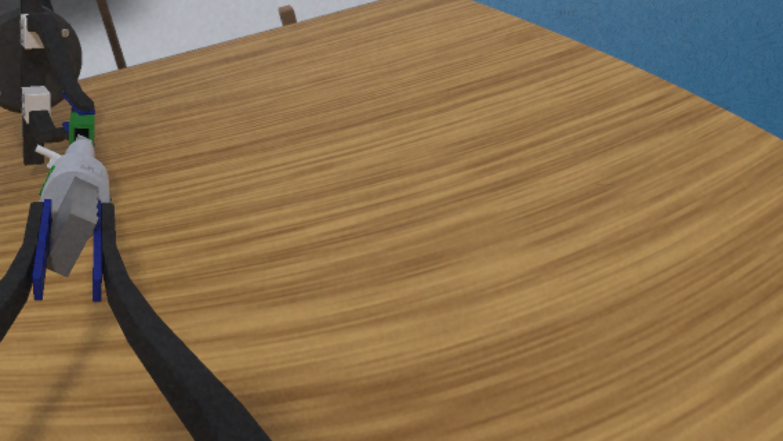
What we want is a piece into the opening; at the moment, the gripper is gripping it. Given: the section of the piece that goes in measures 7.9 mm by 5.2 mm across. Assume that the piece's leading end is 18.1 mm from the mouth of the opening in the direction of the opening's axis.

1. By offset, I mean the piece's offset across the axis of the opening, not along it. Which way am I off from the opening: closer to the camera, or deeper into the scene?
Closer to the camera.
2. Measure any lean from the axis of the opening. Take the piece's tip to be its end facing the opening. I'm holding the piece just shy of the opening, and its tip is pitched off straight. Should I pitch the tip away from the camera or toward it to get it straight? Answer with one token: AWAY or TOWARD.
TOWARD
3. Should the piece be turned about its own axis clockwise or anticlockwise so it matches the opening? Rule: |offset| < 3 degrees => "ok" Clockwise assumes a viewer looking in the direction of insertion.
anticlockwise
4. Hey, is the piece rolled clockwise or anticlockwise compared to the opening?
clockwise
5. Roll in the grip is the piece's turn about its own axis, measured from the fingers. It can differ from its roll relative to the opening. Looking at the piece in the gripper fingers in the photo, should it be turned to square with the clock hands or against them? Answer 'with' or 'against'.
against
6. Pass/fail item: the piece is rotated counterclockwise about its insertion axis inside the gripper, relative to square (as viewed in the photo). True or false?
False
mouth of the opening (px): (81, 138)
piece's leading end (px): (80, 147)
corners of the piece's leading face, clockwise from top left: (78, 133), (92, 140), (82, 160), (68, 153)
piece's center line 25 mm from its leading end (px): (77, 169)
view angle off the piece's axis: 15.8 degrees
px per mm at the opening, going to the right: 2.7
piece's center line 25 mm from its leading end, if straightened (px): (77, 177)
